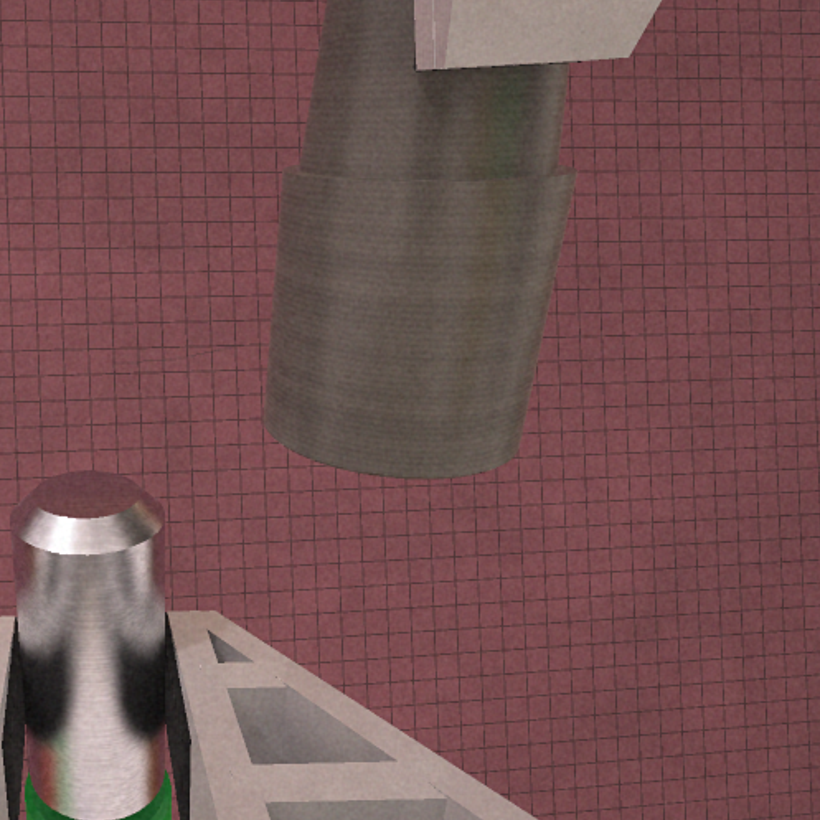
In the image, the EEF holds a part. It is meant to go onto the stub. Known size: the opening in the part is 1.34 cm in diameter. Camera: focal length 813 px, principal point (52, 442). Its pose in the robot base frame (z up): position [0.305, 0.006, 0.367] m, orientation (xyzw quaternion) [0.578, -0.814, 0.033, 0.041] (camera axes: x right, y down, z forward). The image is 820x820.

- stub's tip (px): (86, 493)
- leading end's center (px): (384, 430)
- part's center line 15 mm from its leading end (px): (413, 223)
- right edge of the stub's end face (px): (140, 495)
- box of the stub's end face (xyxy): [32, 470, 140, 518]
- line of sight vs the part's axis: 69 degrees
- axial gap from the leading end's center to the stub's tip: 5.8 mm
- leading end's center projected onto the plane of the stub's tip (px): (376, 500)
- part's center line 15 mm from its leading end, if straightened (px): (408, 223)
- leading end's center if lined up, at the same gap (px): (83, 426)
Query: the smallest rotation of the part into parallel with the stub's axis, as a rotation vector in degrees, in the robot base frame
[0, 0, 1]
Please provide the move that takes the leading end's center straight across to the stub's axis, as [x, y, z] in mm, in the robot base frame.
[7.5, 20.4, -6.0]
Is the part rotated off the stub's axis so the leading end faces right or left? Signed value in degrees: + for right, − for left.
-1
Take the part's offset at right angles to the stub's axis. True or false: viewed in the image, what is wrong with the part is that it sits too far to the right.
True
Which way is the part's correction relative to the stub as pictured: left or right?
Left
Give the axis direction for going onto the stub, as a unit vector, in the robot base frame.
[-0.90, 0.22, -0.38]
